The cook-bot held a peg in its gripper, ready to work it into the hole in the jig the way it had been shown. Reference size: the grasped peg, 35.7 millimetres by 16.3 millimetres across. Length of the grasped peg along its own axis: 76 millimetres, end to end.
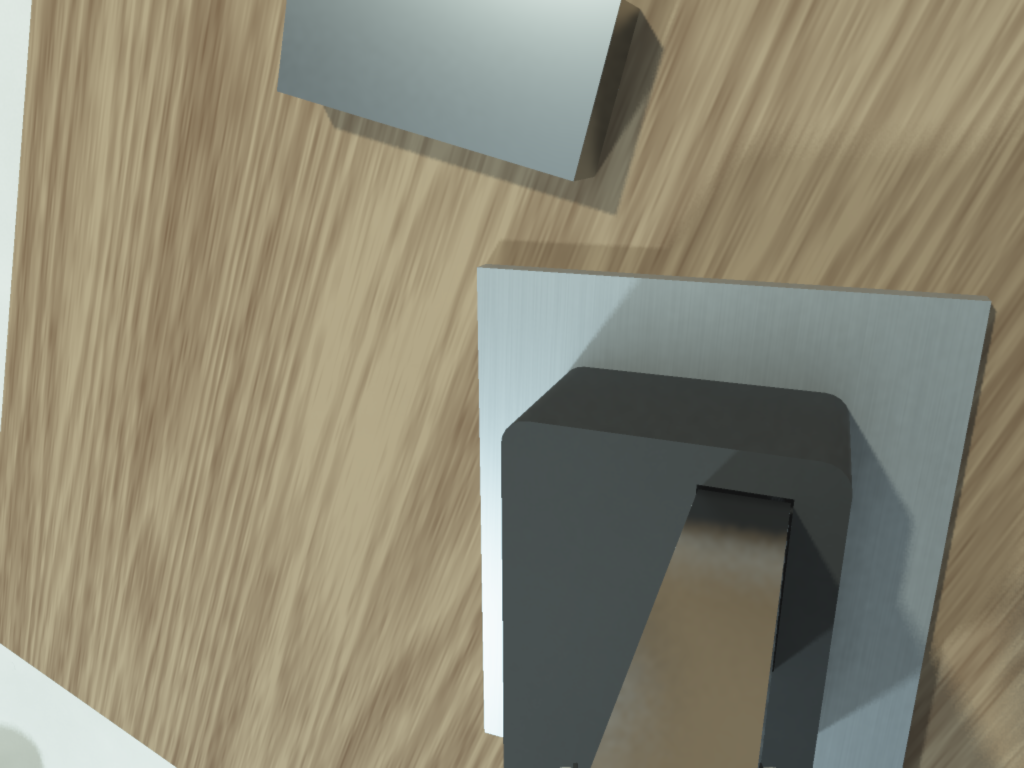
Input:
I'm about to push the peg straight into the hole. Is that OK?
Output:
Yes. It's lined up and straight, so guide it straight in.

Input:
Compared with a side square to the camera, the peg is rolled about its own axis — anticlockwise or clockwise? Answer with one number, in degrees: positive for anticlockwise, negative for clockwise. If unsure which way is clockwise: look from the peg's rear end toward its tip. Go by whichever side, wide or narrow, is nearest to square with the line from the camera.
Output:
6
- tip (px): [735, 582]
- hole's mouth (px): [735, 580]
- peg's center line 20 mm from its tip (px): [721, 644]
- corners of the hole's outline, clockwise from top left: [696, 484], [794, 499], [773, 672], [683, 651]
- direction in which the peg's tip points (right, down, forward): [0.37, -0.29, 0.88]

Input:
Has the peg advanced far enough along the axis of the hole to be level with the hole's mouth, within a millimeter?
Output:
yes
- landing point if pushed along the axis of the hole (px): [735, 581]
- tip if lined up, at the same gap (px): [735, 580]
